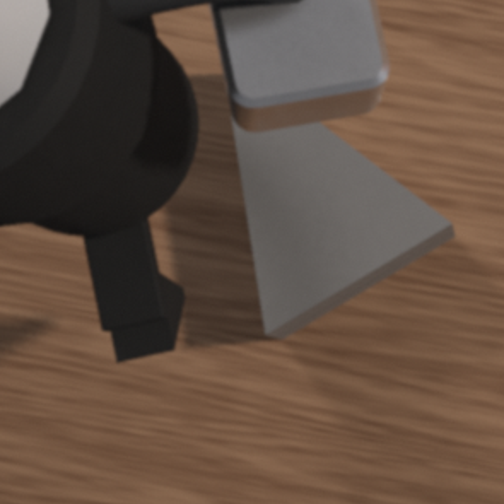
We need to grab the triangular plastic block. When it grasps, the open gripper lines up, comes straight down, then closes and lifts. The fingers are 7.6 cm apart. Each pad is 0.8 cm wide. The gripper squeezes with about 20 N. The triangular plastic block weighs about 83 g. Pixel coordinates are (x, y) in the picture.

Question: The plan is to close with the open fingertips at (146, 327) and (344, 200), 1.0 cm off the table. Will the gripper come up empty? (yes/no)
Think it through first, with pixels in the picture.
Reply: Way in: a finger hits the triangular plastic block at (337, 176).
Answer: yes
